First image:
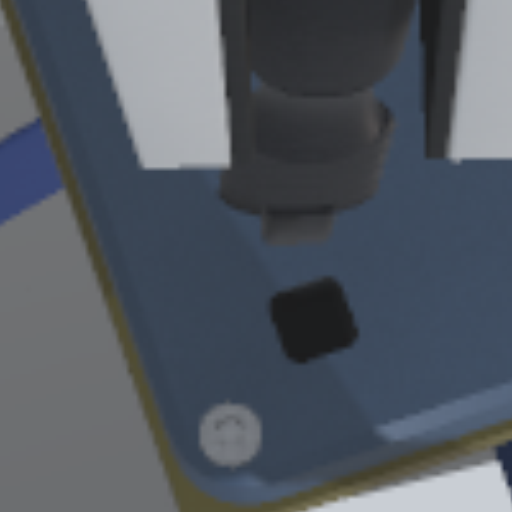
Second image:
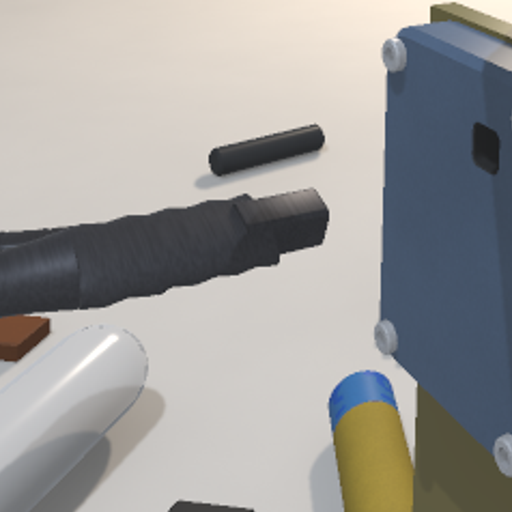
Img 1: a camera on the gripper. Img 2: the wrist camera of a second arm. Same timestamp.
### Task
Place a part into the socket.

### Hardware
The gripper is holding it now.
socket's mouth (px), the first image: (313, 319)
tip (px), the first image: (294, 210)
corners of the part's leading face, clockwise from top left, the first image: (257, 178), (327, 174), (331, 243), (261, 247)
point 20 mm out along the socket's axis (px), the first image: (317, 265)
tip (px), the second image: (318, 216)
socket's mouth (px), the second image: (485, 148)
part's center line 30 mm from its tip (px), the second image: (79, 267)
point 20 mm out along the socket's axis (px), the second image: (374, 177)
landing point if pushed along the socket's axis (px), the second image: (489, 168)
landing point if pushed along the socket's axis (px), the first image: (290, 295)
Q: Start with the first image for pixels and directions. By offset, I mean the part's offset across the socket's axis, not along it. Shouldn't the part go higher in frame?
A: No
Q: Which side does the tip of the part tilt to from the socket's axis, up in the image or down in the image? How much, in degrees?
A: up, 3°
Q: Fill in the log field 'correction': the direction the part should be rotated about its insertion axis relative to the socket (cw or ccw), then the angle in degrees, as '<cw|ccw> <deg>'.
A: ccw 16
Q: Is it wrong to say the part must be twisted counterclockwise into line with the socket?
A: No
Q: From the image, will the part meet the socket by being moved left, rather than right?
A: No
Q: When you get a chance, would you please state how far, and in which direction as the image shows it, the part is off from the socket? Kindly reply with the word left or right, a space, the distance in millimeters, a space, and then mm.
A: left 2 mm
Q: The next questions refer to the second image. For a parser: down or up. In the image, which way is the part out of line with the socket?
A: down
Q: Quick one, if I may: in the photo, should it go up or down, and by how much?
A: Up, 3 mm
